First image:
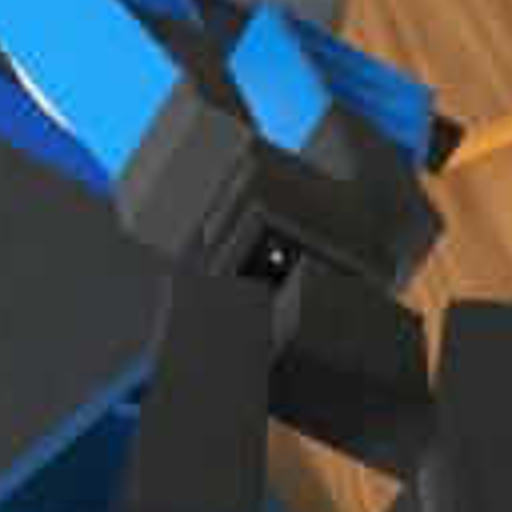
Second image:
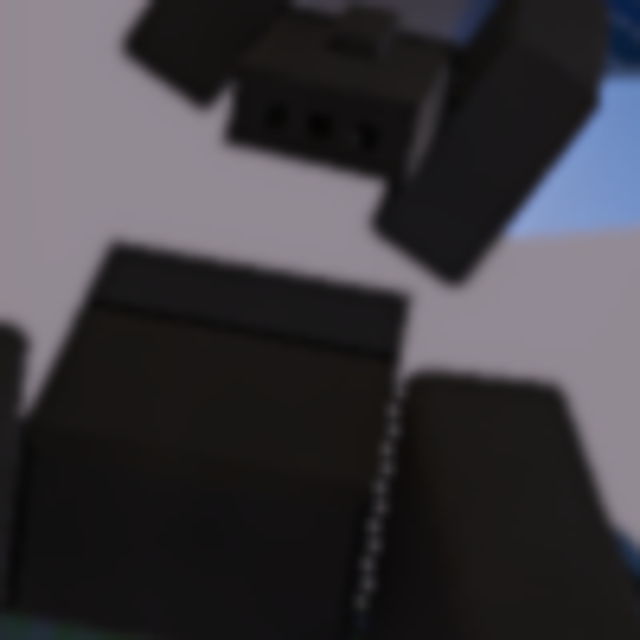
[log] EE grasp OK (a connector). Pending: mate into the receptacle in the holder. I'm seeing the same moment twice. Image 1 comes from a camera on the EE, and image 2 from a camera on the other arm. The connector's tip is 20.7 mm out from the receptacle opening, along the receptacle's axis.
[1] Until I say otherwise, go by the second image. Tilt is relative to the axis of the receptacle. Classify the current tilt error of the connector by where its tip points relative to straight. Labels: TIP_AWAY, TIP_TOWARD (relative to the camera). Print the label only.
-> TIP_TOWARD

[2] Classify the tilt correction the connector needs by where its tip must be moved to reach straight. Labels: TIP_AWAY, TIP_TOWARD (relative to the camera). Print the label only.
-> TIP_AWAY

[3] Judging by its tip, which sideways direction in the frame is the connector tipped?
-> Left

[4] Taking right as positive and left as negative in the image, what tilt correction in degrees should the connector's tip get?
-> 5°

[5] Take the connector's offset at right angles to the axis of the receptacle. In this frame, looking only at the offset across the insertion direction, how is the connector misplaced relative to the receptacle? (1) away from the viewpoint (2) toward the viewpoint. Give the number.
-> 2

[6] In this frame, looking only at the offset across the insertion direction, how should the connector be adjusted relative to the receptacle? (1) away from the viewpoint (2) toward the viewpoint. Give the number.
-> 1

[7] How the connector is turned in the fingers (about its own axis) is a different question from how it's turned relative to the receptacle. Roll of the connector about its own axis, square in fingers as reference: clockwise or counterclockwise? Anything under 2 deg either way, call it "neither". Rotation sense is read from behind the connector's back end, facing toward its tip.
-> Clockwise

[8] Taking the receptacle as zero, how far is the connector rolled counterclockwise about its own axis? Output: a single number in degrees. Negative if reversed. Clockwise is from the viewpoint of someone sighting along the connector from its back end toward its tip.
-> 2

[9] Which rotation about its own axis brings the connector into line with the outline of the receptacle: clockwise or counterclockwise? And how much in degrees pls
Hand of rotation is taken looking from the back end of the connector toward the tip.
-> Clockwise, 2 deg
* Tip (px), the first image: x=348, y=307
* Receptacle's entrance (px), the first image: x=303, y=276
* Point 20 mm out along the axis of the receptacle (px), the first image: x=320, y=364
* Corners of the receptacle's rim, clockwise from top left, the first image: x=265, y=223, x=370, y=280, x=339, y=328, x=234, y=272
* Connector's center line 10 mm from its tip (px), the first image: x=348, y=360
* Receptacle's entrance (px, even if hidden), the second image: x=250, y=347
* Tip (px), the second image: x=320, y=126
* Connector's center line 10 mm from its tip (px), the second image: x=345, y=90
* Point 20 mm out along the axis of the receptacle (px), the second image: x=290, y=217
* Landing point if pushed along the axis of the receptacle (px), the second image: x=282, y=249
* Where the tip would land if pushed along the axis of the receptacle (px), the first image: x=326, y=223

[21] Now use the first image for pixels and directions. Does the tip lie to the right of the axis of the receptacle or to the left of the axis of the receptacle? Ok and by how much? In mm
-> Right, 3.5 mm

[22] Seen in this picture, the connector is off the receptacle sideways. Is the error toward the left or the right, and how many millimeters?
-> Toward the right, 3.5 mm
